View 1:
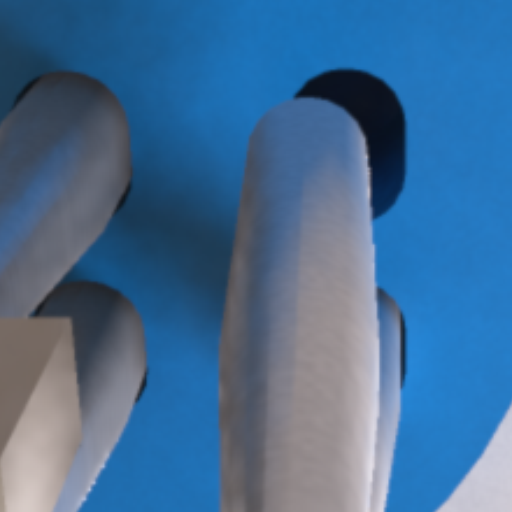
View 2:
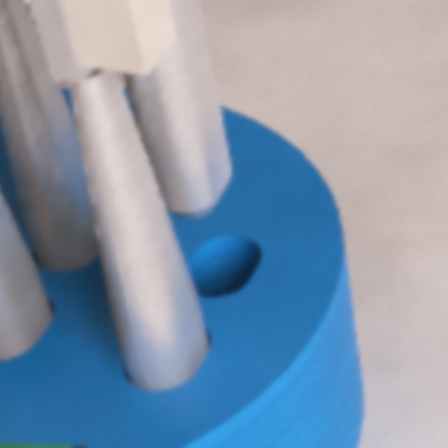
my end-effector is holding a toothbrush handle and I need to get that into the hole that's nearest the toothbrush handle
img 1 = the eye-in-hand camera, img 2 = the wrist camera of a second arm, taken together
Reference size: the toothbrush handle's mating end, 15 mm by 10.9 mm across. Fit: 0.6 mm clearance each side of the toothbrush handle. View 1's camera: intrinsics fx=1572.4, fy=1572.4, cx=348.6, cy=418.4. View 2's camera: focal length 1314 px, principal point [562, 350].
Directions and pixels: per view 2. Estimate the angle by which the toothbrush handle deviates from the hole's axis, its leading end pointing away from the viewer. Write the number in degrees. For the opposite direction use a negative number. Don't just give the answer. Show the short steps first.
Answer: If it were straight, the toothbrush handle would be seen about 53° from end-on
It's seen about 49° from end-on
Its rear end leans 53 - 49 = 4° toward the viewer, so its leading end points away from the viewer
Answer: 4
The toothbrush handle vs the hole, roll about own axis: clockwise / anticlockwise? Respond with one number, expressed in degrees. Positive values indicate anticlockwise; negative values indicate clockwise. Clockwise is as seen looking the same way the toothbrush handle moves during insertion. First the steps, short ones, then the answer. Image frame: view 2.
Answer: Across its leading end, its midline runs from [179, 196] to [215, 204]
Matched to the hole, that would run from [179, 197] to [215, 204]
So it's rolled about 1° clockwise
Answer: -1
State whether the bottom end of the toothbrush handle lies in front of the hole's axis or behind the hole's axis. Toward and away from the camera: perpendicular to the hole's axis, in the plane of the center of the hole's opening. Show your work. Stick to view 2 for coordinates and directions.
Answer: View 2: leading end at [197, 200], hole at [222, 265]
View 1: leading end at [307, 163], hole at [346, 148]
Let g be the gap along the axis, d the offset away from view 2's camera, and s the offset to the right in view 2
s ≈ -1.7 mm
In view 2 it looks 11.4 mm out along the axis: 0.77 g + 0.64 d = 11.4
In view 1 it looks 1.7 mm out along the axis: 0.27 g - 0.76 d - 0.59 s = 1.7
Solving: g = 12.0 mm, d = 3.4 mm
Answer: behind
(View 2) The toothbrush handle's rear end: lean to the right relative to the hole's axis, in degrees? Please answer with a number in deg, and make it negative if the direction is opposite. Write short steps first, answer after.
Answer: Leading end at [197, 200]
20 mm back along its center line: [176, 104]
If it were straight, that would be at [174, 99]
The difference has a component of 0.5 px to the right
At about 6.58 px/mm, that's 0.5 / 6.58 = 0.1 mm
Its rear end leans asin(0.1 / 20) = 0° that way
Answer: 0
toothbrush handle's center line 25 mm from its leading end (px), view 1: [303, 268]
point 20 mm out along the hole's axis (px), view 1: [339, 210]
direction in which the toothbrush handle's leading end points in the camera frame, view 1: [-0.01, -0.47, 0.88]
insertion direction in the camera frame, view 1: [0.03, -0.43, 0.90]
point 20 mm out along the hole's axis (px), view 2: [201, 172]
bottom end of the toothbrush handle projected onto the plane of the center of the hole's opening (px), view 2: [209, 255]
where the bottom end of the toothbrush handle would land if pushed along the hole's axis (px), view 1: [313, 129]
